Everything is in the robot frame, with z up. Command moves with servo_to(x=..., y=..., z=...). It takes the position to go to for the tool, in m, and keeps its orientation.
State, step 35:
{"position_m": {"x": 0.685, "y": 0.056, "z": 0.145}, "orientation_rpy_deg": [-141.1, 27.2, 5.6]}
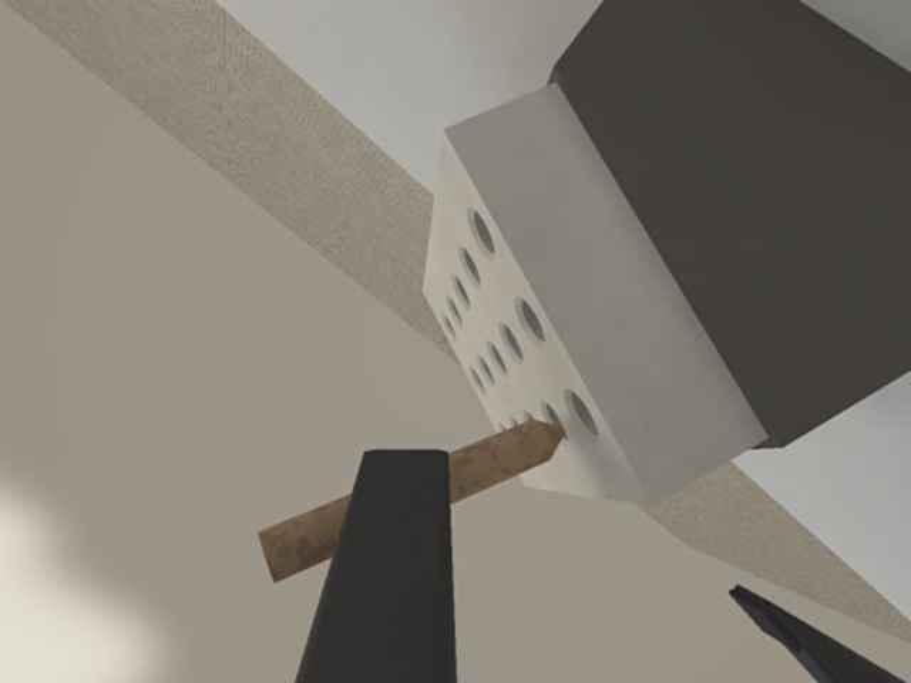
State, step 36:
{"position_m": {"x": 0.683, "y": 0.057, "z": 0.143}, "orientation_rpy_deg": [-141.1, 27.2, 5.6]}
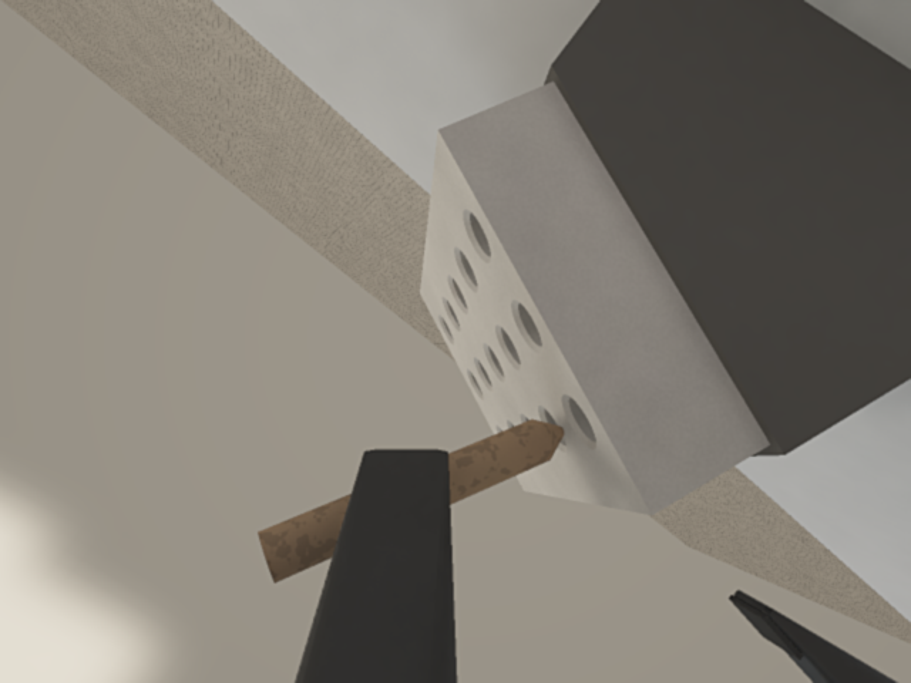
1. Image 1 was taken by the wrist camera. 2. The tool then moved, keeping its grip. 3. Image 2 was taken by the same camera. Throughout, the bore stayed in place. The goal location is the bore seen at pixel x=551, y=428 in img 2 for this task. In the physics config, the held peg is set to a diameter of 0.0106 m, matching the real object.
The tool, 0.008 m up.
servo_to(x=0.683, y=0.057, z=0.151)
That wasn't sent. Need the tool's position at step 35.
{"x": 0.685, "y": 0.056, "z": 0.145}
